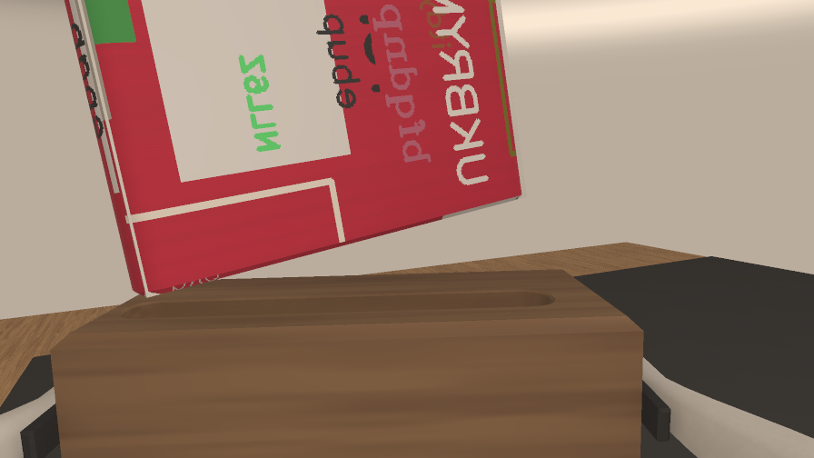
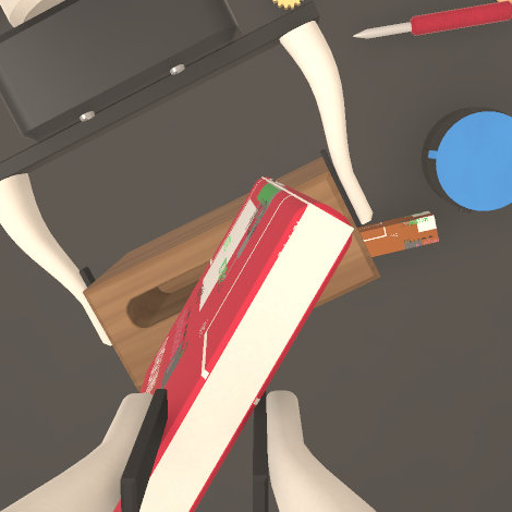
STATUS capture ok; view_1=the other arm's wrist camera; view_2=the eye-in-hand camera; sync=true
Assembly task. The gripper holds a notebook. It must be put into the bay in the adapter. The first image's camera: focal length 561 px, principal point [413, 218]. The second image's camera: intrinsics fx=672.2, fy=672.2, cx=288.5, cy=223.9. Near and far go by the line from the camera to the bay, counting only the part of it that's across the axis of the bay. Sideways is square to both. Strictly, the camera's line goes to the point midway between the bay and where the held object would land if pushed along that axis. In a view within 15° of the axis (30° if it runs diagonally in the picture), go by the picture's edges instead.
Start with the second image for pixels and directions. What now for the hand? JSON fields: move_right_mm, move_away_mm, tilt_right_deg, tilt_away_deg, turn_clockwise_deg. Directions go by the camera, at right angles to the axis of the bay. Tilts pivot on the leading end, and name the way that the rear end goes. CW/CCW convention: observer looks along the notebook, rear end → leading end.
{"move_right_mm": 3.2, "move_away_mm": -3.4, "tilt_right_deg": -5, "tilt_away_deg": 6, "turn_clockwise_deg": 33}
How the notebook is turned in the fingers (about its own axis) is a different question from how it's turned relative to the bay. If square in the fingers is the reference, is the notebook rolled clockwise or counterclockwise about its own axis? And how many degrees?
30 degrees clockwise
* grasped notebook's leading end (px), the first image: [363, 236]
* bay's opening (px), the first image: [340, 302]
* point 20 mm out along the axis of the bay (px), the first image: [336, 195]
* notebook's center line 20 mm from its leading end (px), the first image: [343, 126]
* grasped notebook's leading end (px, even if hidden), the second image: [214, 284]
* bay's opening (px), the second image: [231, 269]
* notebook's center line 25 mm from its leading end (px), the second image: [213, 301]
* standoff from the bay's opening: 12 mm
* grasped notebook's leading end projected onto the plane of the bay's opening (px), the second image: [218, 274]
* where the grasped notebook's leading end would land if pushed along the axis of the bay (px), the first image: [365, 302]
